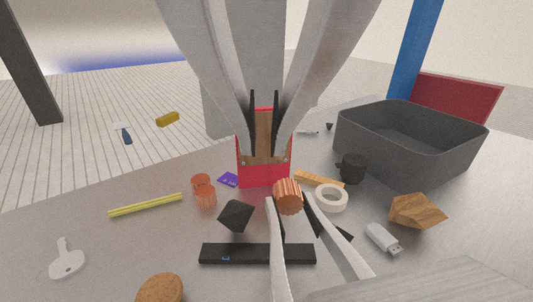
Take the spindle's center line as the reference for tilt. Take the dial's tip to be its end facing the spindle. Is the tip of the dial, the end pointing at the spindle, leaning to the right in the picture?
Yes

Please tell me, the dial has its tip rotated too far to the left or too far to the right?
Too far to the right.

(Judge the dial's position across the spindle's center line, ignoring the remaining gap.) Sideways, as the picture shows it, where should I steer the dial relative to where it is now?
Further right

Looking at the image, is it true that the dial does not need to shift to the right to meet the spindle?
No

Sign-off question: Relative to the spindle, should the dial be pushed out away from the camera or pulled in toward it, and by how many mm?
In toward the camera, 9.5 mm
